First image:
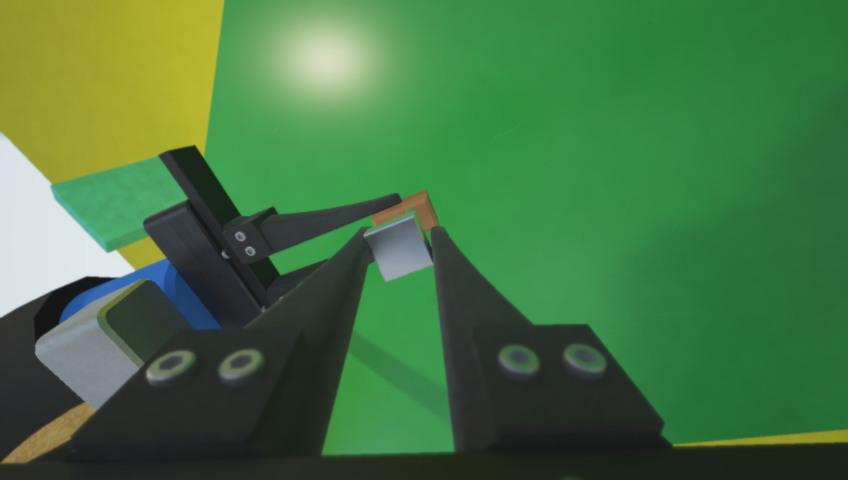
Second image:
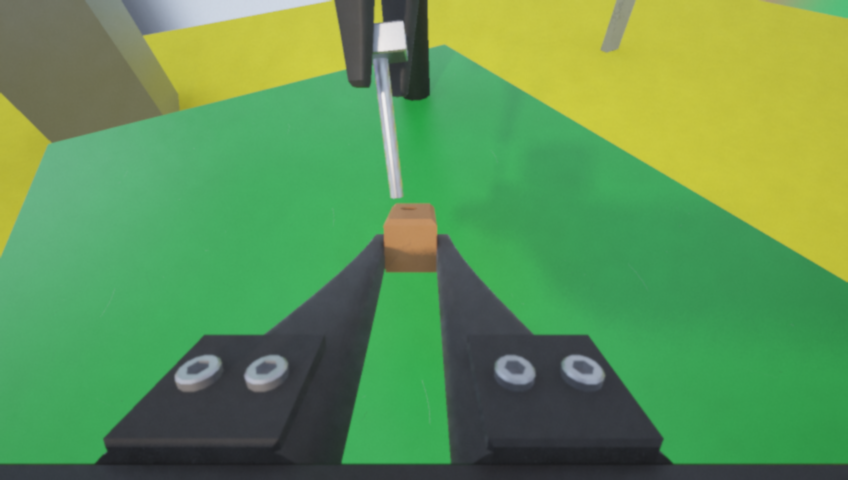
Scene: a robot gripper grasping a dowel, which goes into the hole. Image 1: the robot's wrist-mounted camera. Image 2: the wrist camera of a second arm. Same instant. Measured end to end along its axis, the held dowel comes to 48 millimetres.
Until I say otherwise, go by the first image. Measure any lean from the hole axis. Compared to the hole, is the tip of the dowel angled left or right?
Right.
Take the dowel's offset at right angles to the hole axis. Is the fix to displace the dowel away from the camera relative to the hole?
Yes
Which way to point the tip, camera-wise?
Toward the camera.
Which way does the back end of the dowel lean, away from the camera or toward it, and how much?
Toward the camera, 4.4 degrees.
